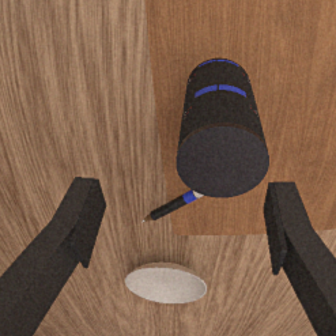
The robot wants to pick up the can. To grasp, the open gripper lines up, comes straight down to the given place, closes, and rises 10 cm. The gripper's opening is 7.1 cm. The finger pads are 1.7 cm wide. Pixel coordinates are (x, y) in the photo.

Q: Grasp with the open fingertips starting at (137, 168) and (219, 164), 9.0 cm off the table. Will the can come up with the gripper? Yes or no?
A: No
